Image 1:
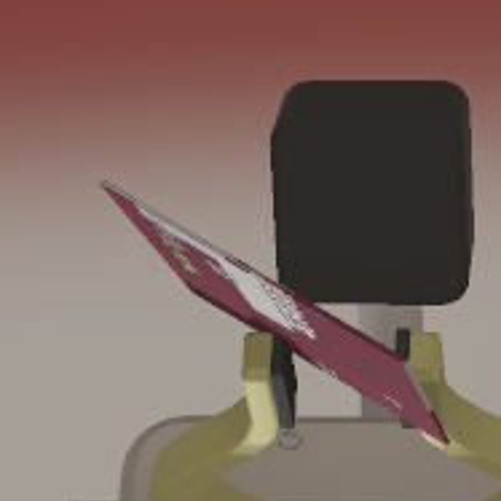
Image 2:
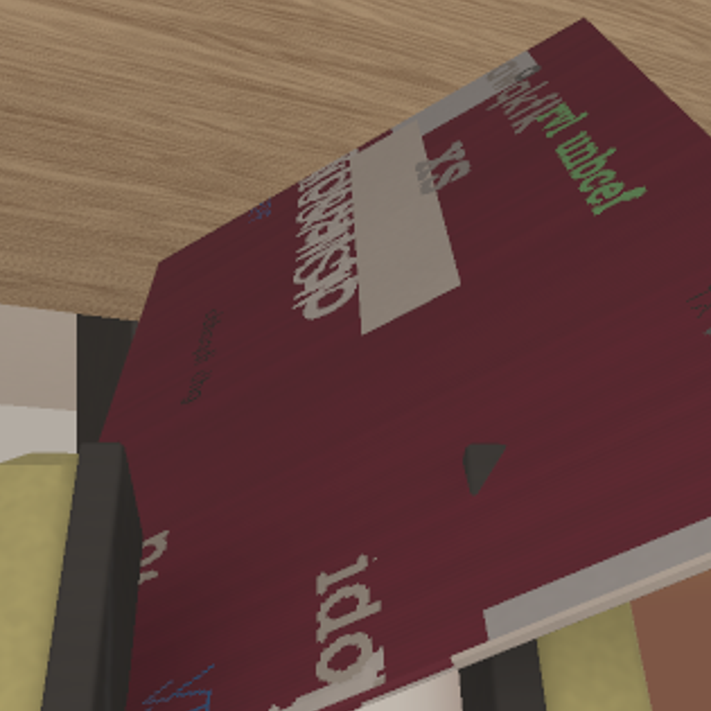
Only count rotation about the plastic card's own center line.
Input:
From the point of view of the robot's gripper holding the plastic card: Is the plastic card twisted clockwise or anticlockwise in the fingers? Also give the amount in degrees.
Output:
30.4° anticlockwise
